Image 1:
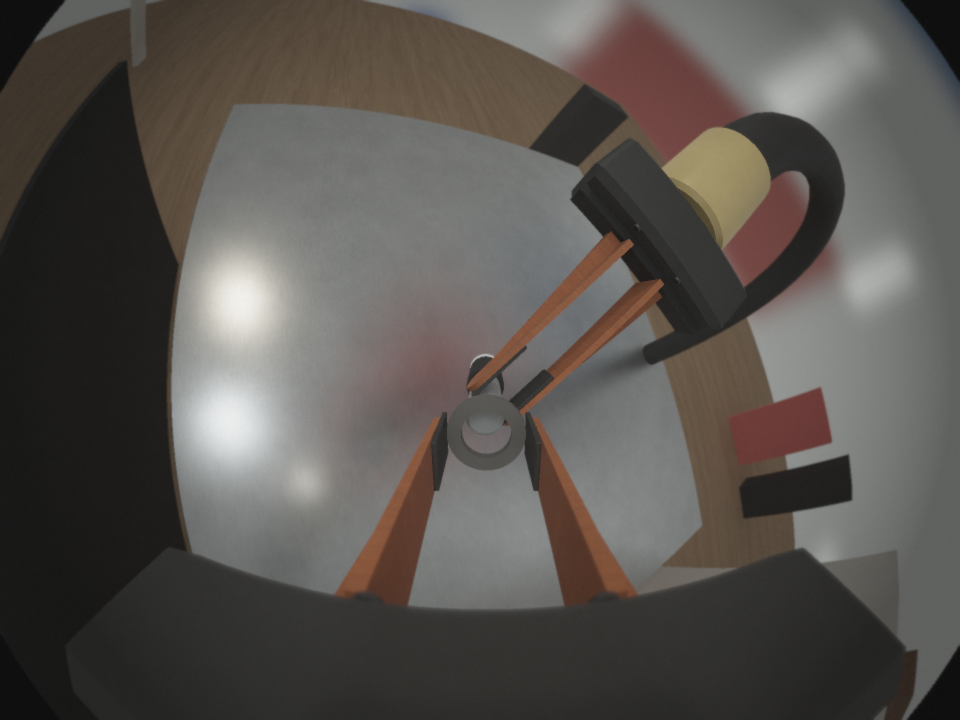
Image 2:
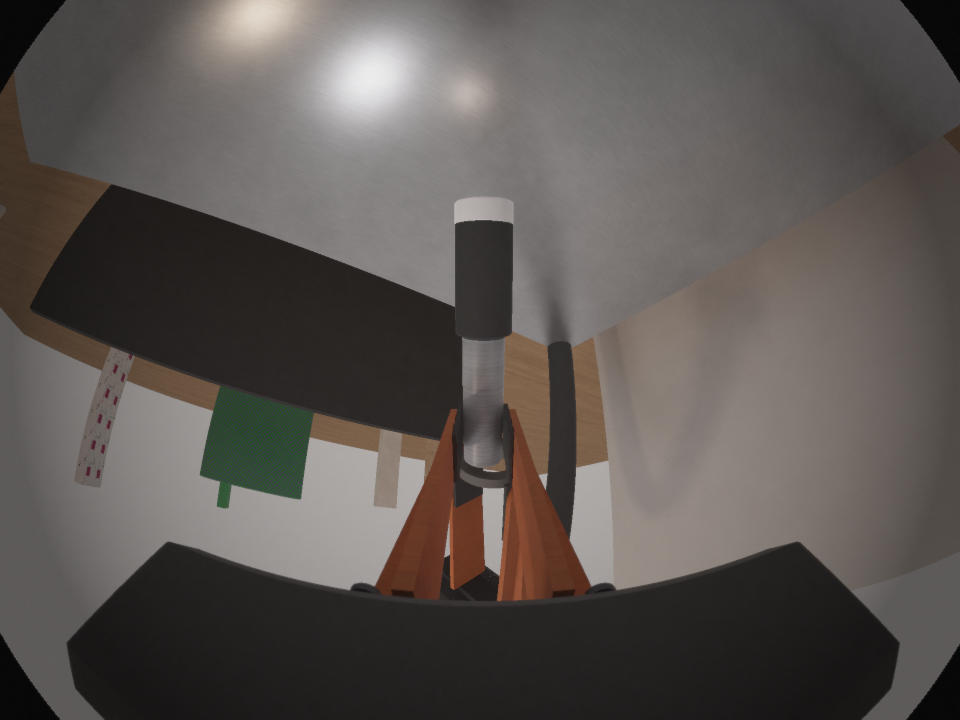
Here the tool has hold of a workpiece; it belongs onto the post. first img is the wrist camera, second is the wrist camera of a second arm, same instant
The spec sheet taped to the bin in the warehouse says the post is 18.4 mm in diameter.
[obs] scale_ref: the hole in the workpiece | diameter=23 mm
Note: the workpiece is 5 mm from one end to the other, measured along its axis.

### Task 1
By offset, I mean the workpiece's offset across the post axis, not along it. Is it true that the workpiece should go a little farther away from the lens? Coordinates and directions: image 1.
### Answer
No

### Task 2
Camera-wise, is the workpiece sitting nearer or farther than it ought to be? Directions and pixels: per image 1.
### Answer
farther

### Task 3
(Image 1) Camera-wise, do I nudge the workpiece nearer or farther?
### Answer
nearer
